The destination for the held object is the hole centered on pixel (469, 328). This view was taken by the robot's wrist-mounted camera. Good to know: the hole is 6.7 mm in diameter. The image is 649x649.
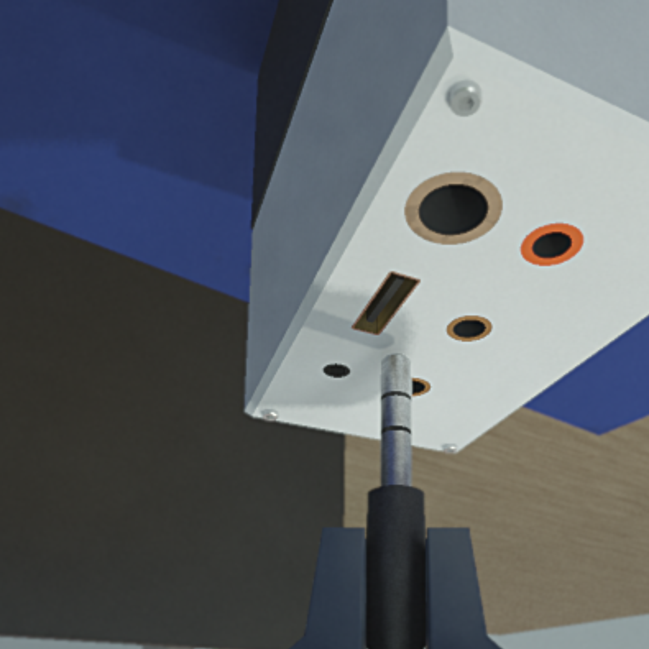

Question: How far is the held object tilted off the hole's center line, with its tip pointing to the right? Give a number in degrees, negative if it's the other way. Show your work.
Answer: Tip at (395, 358)
50 mm back along its center line: (395, 592)
If it were straight, that would be at (396, 593)
The difference has a component of 0.7 px to the left
At about 5.13 px/mm, that's 0.7 / 5.13 = 0.1 mm
Its rear end leans asin(0.1 / 50) = 0° that way
Answer: 0
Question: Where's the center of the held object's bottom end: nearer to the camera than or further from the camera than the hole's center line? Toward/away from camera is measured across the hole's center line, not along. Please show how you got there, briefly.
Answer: Tip at (395, 358), hole at (469, 328)
Gap along the axis ≈ 3.0 mm
Pushed straight in, it lands at (395, 345)
Its miss has a component of 14.3 px further from the camera
Scale that way ≈ 2.7 px/mm
Offset = 14.3 / 2.7 = 5.3 mm
Answer: further
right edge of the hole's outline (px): (485, 328)
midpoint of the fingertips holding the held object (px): (395, 549)
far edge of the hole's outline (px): (468, 337)
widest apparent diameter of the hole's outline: 33 px
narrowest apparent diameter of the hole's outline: 19 px
